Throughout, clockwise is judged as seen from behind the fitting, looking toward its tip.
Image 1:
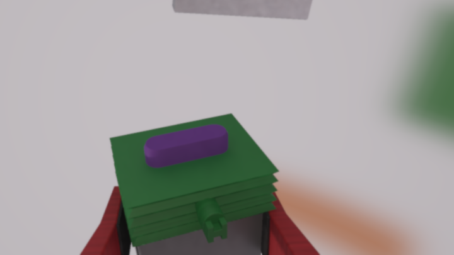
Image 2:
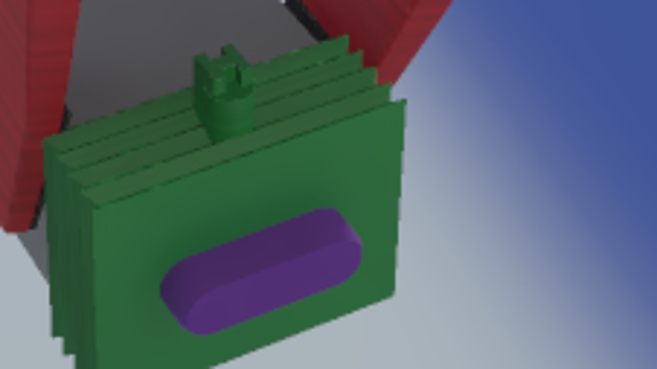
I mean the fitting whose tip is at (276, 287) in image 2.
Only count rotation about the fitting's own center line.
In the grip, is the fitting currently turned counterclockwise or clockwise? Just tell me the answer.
clockwise
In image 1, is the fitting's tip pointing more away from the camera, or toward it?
toward
